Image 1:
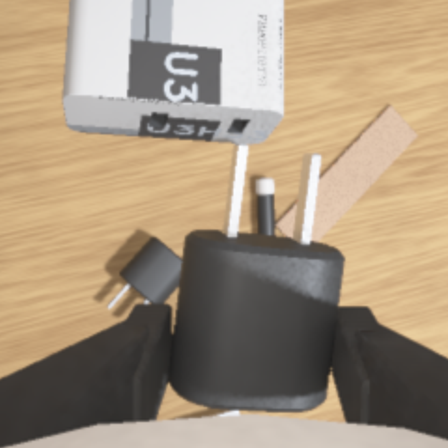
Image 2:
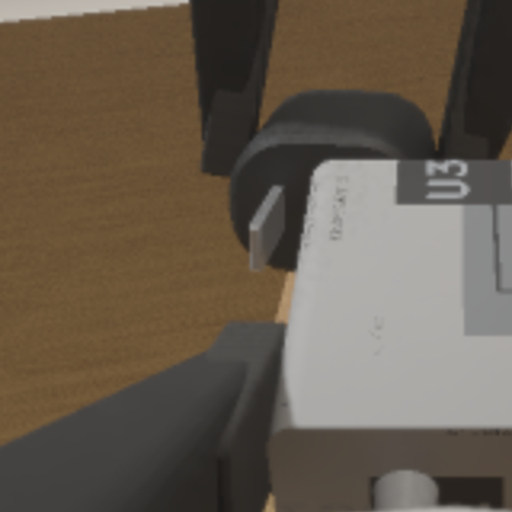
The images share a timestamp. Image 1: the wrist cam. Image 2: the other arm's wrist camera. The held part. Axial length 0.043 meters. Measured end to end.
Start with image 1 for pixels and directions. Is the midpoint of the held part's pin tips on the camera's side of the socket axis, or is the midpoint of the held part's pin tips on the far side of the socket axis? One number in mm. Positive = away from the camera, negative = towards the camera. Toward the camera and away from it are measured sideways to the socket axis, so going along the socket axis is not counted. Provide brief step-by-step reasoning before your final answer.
Image 1: tip at (276,148), socket at (198,123)
Image 2: tip at (304,252), socket at (416,218)
Let g be the gap along the axis, d the offset away from image 1's camera, and s the offset to the right in image 1
s ≈ 13.0 mm
In image 1 it looks 3.8 mm out along the axis: 0.95 g + 0.32 d - 0.02 s = 3.8
In image 2 it looks -4.8 mm out along the axis: 0.61 g - 0.79 d + 0.11 s = -4.8
Solving: g = 1.3 mm, d = 8.9 mm
So: +8.9

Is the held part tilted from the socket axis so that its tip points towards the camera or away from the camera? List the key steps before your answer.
If it were straight, the held part would be seen about 73° from end-on
It's seen about 89° from end-on
Its rear end leans 89 - 73 = 16° away from the camera, so its tip points towards the camera
So: towards

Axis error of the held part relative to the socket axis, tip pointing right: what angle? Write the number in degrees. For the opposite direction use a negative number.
+6

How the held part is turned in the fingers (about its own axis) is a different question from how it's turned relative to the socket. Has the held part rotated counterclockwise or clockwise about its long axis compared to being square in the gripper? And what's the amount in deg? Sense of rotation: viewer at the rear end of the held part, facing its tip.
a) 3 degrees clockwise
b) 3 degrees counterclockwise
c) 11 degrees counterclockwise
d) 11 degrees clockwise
d

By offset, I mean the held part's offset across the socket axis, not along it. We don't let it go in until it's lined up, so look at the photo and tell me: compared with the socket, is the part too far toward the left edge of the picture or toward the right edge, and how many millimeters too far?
Toward the right edge, 13.0 mm

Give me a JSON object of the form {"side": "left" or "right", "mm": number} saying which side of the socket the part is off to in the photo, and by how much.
{"side": "right", "mm": 13.0}
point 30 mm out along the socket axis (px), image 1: (193,314)
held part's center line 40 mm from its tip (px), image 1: (248,376)
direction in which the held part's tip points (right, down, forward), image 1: [0.12, -0.99, -0.04]
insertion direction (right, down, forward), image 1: [0.01, -0.98, 0.22]
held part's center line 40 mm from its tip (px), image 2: (348,155)
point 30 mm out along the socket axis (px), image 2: (421,92)
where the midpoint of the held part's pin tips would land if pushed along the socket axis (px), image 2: (303,258)
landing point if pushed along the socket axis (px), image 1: (276,141)

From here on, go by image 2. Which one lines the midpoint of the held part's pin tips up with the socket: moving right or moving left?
right

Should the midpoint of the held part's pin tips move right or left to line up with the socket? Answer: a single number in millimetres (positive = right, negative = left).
+13.5
